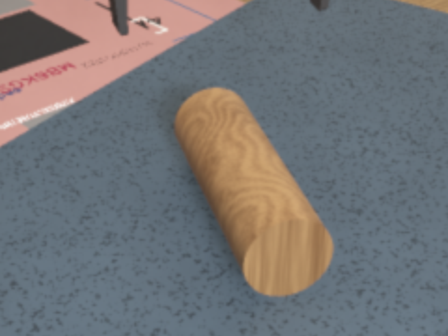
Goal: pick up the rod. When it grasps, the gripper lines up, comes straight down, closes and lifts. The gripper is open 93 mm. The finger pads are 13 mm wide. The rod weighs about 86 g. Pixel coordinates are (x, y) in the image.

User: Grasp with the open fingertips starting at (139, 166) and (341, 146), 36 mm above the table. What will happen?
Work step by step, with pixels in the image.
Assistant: Way in: clear.
The fingers overlap it by 3 mm from their tips.
They meet a corner or a slope.
That's too steep for friction to hold.
Answer: It slips out of the fingers as they lift.
